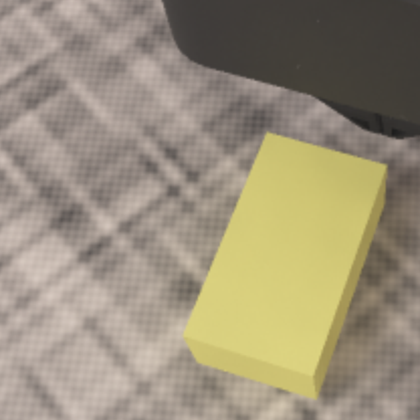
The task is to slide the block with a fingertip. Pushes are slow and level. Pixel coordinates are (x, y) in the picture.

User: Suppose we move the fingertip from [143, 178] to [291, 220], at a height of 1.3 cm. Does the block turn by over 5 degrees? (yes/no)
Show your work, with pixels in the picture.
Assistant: In the picture, it goes mostly right.
The center of mass is at [291, 264]. Projected to the push's height, it's at [290, 256].
The push's line passes above the center of mass.
Pushing right, above the center of mass, turns it clockwise.
Answer: yes
